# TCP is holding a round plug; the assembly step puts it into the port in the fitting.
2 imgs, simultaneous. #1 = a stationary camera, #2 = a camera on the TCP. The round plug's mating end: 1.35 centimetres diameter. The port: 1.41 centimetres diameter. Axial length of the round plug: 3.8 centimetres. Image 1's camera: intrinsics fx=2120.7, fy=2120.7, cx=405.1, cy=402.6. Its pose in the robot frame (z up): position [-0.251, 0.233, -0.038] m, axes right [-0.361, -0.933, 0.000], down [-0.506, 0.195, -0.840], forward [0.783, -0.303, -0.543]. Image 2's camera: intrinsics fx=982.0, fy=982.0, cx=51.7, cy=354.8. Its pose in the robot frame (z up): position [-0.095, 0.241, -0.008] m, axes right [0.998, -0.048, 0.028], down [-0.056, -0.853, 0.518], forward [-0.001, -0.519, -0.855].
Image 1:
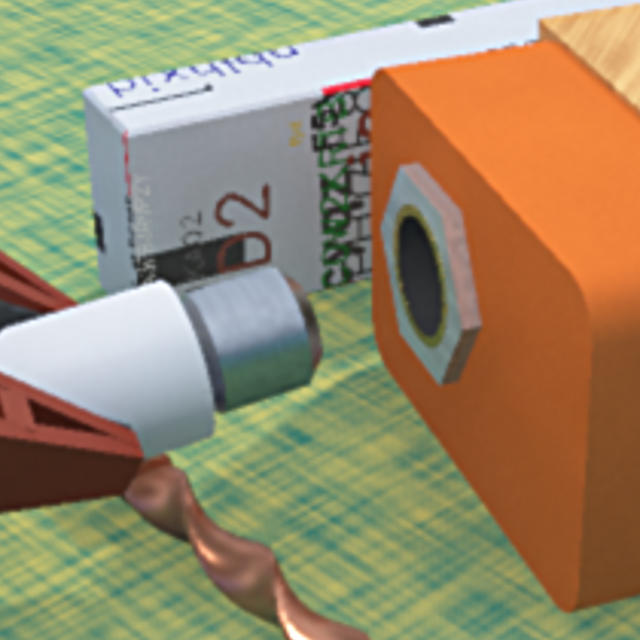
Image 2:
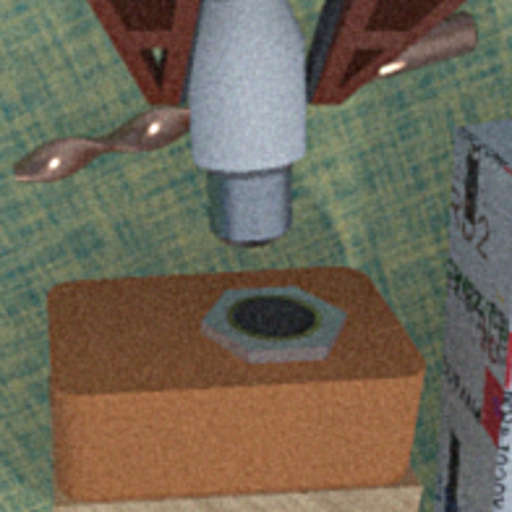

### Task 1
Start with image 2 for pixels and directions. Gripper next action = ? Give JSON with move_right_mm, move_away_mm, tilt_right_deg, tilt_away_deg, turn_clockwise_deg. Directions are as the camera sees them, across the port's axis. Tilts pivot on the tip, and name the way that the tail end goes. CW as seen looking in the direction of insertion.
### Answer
{"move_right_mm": 4.7, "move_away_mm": 1.2, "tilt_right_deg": 5, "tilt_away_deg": -4, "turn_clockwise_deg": 0}
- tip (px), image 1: (304, 321)
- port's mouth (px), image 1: (419, 276)
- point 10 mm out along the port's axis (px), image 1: (336, 292)
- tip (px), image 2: (250, 237)
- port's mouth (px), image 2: (273, 317)
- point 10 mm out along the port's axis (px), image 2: (277, 265)
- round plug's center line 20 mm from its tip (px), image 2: (247, 116)
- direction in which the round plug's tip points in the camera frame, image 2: [0.12, 0.89, 0.44]
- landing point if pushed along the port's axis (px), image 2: (245, 318)
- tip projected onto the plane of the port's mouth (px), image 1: (435, 296)
